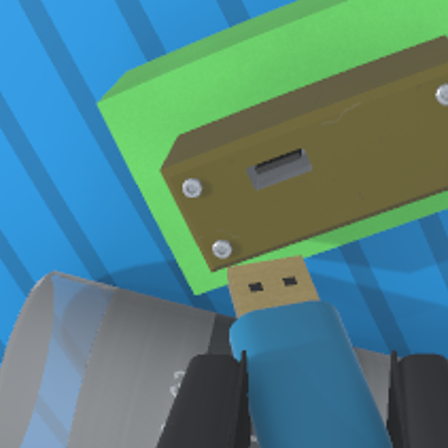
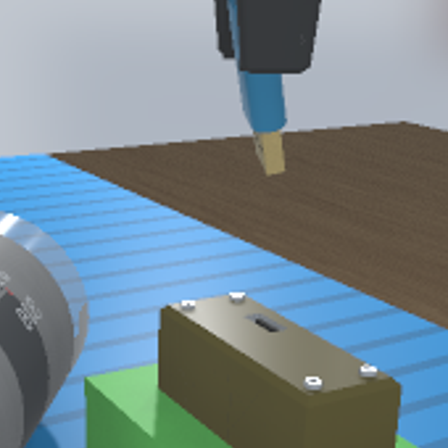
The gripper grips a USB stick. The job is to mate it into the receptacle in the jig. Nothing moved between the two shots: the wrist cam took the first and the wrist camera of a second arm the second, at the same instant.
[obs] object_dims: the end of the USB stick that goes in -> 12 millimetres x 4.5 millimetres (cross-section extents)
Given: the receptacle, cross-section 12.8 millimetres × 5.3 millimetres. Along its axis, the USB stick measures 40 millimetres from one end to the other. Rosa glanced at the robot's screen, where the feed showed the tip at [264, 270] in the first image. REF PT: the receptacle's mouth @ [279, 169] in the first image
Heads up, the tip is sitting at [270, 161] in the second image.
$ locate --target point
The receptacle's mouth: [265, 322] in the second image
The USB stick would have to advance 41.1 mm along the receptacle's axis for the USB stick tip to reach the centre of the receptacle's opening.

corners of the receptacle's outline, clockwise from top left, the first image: [245, 168], [303, 147], [313, 169], [255, 190]
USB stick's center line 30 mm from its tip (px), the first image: [316, 420]
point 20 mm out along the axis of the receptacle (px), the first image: [273, 209]
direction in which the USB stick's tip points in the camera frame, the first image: [-0.26, -0.63, 0.73]
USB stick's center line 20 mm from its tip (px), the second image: [260, 86]
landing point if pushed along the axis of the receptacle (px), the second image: [261, 322]
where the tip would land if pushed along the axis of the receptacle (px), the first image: [278, 174]
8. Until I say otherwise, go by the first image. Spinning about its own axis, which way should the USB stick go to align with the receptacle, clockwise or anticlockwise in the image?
It should go anticlockwise.
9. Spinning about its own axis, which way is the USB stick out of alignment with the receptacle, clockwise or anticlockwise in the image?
It's out clockwise.
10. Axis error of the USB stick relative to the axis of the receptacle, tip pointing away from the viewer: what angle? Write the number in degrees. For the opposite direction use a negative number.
-11
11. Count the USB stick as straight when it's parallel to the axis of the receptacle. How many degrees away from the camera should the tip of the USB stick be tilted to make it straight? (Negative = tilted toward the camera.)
11°
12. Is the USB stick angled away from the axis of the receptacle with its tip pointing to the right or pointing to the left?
left
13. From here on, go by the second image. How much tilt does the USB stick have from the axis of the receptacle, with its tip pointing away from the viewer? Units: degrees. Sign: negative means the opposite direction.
19
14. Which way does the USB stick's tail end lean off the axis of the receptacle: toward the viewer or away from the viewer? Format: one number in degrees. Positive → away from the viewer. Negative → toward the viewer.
-19
